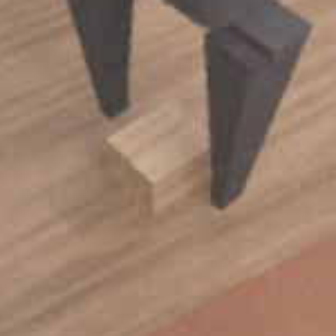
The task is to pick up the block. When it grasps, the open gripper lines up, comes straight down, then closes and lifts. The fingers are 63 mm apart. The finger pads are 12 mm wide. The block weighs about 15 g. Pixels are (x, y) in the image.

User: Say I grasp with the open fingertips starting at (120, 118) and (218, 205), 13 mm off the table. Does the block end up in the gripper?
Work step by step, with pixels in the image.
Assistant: Way in: clear.
The fingers overlap it by 9 mm from their tips.
Width at the pads: 31 mm
Once gripped, the pads press on it head-on.
Weight: about 15 g
Center of mass: (162, 157), 1 mm horizontally from the middle of where it's gripped
The pads can hold that.
Answer: Yes
